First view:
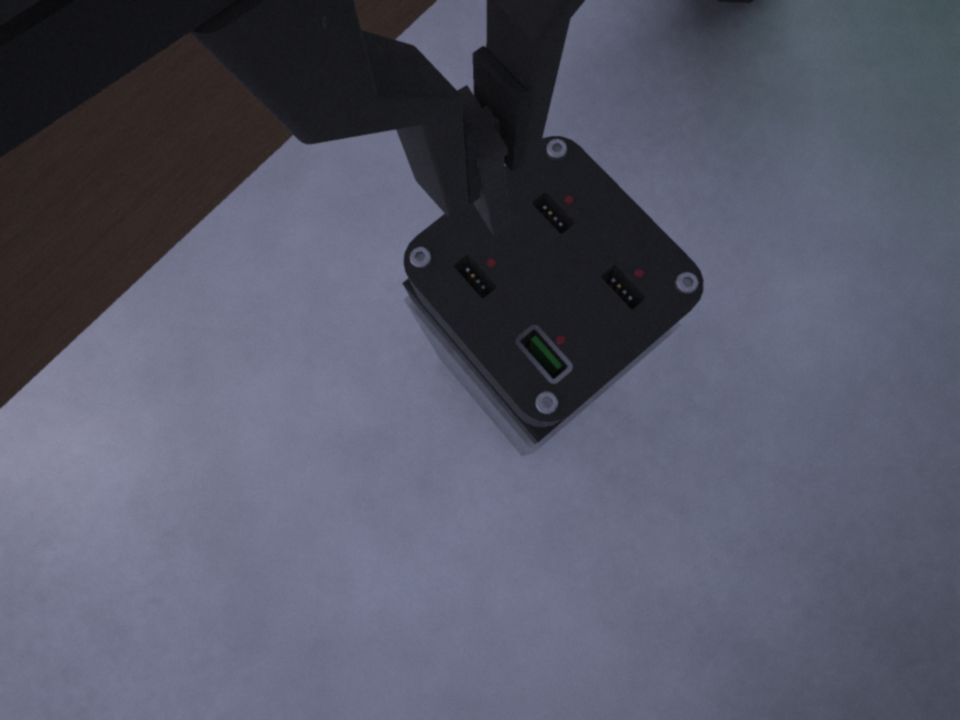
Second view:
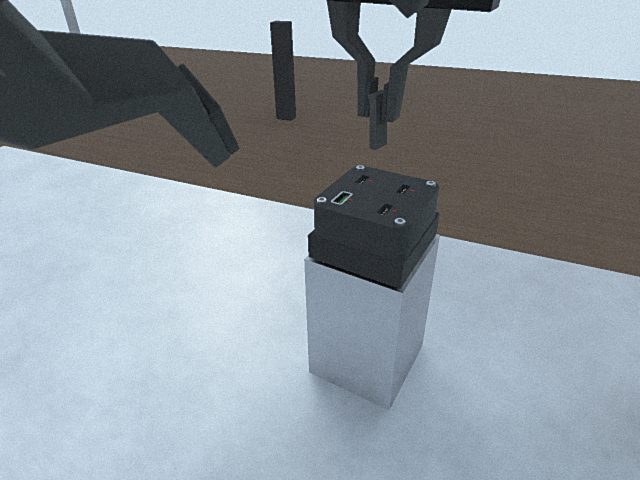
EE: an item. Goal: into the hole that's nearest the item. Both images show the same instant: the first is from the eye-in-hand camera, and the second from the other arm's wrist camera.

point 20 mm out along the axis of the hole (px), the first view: (470, 243)

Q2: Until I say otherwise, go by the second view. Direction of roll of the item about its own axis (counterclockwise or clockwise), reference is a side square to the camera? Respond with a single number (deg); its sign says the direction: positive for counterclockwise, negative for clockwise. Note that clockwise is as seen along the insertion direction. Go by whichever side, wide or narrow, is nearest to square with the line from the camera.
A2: -35
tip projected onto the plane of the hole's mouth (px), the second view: (376, 180)
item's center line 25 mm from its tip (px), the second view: (378, 101)
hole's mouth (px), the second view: (362, 179)
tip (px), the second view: (378, 146)
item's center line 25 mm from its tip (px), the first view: (476, 141)

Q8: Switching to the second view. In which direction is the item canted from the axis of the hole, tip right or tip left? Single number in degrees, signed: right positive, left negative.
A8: 3

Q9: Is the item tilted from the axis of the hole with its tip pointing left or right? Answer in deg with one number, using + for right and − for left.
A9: 3
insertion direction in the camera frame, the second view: [0.02, 0.84, 0.54]

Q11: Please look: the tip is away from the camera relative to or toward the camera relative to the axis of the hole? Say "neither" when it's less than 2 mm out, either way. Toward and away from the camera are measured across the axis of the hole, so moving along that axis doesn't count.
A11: neither
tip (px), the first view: (489, 209)
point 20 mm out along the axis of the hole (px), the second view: (363, 147)
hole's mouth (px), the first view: (475, 276)
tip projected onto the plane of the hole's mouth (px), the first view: (491, 248)

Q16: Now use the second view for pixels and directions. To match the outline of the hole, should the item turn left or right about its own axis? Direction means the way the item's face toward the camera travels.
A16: right

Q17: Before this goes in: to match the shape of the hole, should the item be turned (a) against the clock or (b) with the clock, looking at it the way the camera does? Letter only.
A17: a

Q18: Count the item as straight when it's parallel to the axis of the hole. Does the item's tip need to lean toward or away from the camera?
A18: It needs to lean away from the camera.
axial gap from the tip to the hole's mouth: 0.0209 m

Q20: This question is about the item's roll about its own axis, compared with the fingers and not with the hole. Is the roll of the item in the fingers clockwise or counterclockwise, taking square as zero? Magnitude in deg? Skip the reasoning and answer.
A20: clockwise, 11°

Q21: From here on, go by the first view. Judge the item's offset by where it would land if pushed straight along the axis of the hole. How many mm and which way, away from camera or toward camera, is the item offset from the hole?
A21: 6.7 mm away from the camera.

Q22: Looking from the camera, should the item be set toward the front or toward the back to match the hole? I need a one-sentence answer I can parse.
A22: It should be set toward the front.
